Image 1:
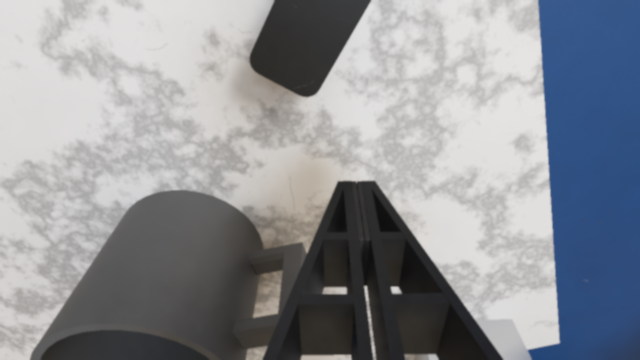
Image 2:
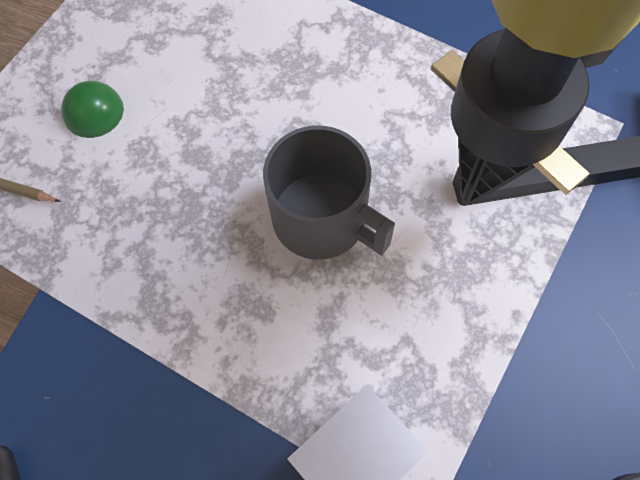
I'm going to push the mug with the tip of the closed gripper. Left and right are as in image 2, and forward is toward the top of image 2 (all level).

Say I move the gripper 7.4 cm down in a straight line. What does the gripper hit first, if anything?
The table
